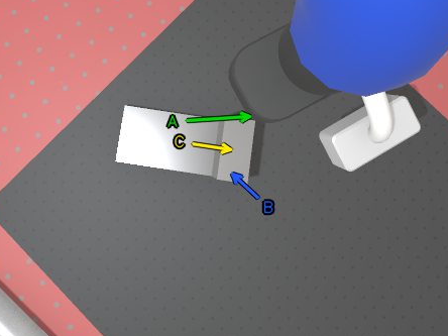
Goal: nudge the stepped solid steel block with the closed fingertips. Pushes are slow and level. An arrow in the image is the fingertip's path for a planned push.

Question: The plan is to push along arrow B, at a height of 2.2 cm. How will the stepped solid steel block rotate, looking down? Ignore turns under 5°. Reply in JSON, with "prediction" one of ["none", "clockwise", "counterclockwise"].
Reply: {"prediction": "none"}
